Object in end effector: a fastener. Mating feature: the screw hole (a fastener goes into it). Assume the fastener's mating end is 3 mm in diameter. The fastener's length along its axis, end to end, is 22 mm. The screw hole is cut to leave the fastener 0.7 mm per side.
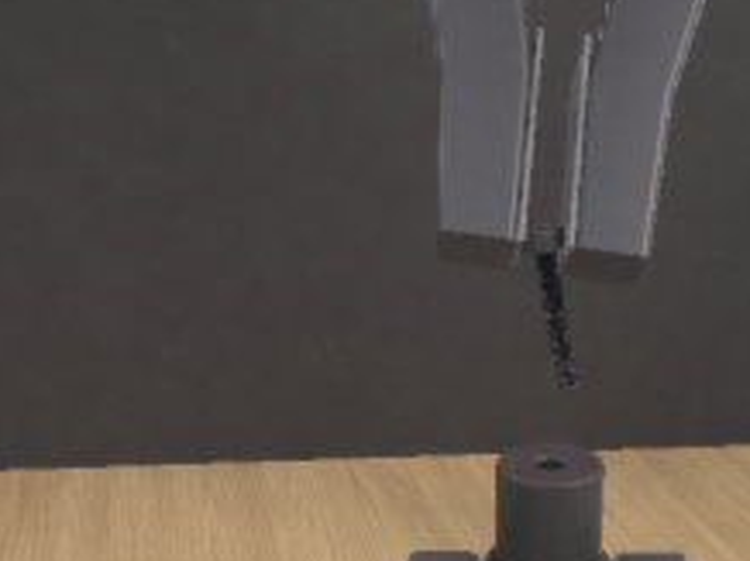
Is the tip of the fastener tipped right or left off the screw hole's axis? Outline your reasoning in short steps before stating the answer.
Tip at (566, 387)
20 mm back along its center line: (543, 242)
If it were straight, that would be at (571, 240)
The difference has a component of 27.2 px left
At about 7.74 px/mm, that's 27.2 / 7.74 = 3.5 mm
Its back end leans asin(3.5 / 20) = 10° that way, so its tip points right
Answer: Right
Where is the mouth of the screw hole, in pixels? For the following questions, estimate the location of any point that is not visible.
(550, 461)
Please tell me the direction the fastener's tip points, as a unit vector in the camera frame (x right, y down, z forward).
[0.15, 0.94, 0.31]
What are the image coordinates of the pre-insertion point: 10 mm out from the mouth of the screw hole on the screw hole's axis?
(552, 394)
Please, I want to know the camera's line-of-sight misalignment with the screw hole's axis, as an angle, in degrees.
67
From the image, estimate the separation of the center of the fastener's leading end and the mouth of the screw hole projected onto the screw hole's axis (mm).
11.2
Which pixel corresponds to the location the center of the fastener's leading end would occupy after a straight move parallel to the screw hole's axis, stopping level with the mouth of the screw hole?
(563, 463)
